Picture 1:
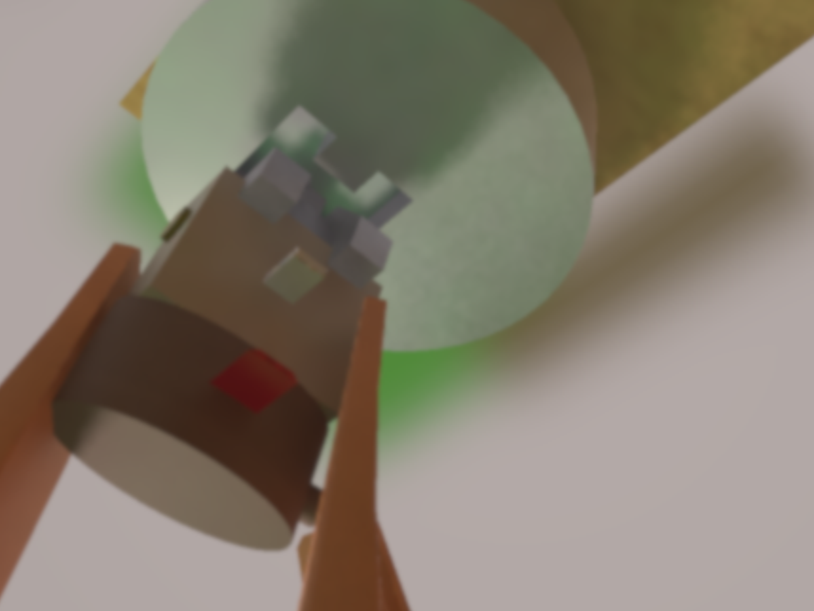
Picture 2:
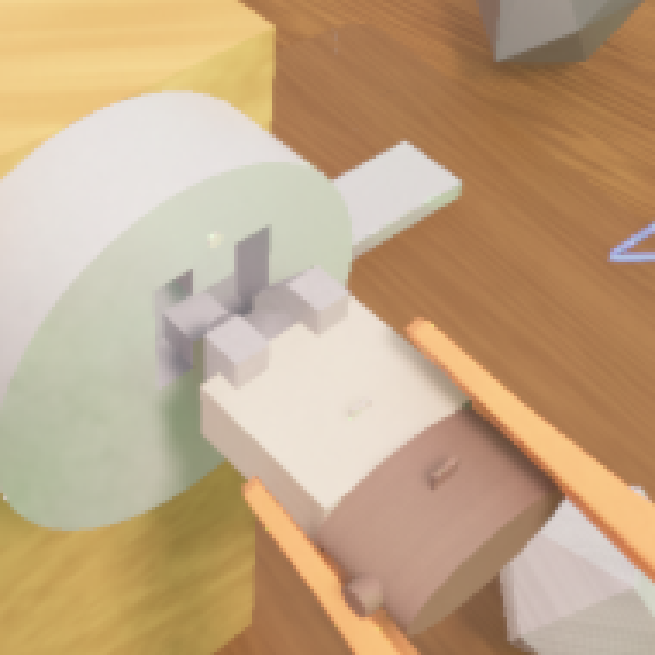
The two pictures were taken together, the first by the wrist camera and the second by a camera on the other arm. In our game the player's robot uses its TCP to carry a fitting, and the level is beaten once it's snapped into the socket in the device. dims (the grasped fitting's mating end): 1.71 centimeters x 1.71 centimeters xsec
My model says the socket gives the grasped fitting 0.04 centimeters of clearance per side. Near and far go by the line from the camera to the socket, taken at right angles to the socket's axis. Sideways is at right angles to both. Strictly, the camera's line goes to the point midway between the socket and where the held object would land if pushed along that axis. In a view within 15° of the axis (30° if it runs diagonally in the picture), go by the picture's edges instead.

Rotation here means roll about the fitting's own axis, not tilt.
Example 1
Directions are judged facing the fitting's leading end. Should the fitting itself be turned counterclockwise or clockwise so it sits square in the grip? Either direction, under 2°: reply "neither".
clockwise
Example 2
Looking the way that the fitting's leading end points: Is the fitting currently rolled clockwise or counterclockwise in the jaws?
clockwise
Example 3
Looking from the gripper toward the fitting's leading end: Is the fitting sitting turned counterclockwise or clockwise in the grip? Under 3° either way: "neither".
clockwise
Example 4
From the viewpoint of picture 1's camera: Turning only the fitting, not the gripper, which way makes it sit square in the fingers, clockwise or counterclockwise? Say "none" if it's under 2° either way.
counterclockwise
